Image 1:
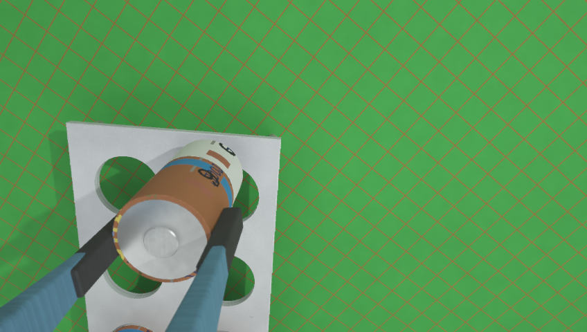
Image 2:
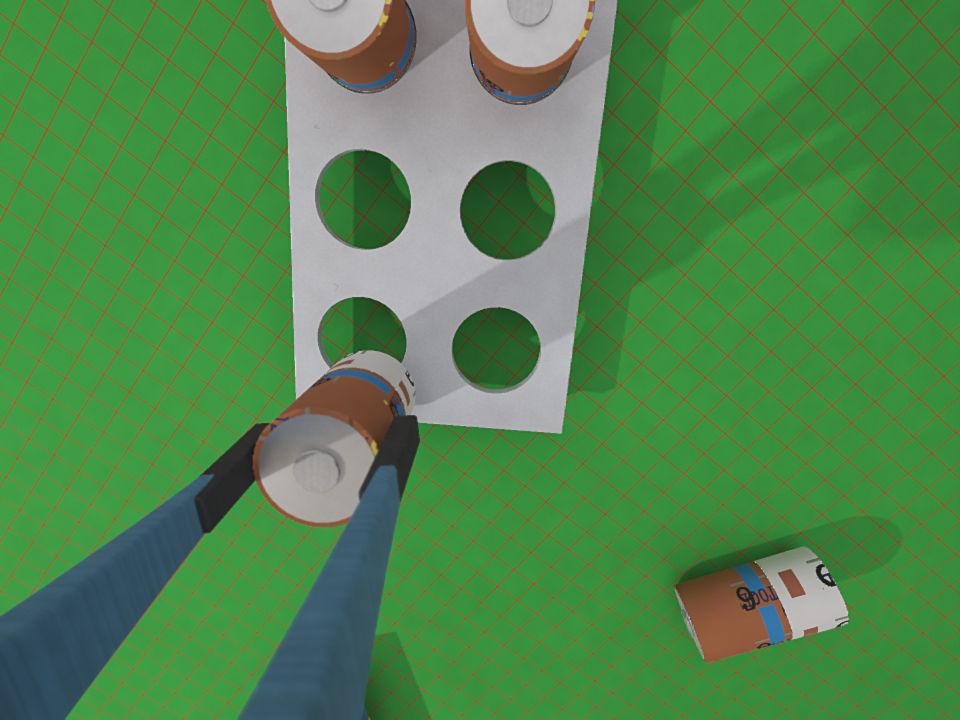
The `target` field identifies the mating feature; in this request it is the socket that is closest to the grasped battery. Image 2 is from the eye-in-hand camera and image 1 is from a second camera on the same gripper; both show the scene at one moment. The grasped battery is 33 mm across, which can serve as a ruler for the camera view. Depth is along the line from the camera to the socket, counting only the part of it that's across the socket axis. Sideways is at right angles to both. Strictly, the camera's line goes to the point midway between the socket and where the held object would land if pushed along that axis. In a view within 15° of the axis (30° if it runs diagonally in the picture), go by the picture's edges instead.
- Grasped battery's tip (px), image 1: [208, 172]
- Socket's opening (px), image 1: [226, 195]
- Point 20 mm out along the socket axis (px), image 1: [217, 212]
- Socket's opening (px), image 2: [361, 341]
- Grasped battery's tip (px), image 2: [370, 393]
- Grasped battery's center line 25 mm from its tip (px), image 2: [353, 418]
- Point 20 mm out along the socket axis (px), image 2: [347, 355]
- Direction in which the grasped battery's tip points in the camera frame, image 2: [0.01, -0.25, 0.97]
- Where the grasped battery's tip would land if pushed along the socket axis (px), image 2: [378, 382]
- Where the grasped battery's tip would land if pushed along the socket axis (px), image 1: [214, 164]
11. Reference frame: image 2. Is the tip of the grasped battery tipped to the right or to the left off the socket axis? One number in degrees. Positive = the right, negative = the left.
-1
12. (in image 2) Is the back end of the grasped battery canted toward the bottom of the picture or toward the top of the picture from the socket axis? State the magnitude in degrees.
2° up
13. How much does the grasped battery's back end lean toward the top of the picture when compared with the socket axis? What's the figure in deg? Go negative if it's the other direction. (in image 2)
2
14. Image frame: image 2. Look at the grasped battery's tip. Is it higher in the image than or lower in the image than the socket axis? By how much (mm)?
16.7 mm lower
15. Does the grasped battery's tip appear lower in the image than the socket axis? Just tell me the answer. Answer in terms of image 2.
Yes
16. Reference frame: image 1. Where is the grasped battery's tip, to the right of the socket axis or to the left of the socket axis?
Left
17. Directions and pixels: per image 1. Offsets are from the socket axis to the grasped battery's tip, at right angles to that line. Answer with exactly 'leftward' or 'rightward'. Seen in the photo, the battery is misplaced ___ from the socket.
leftward
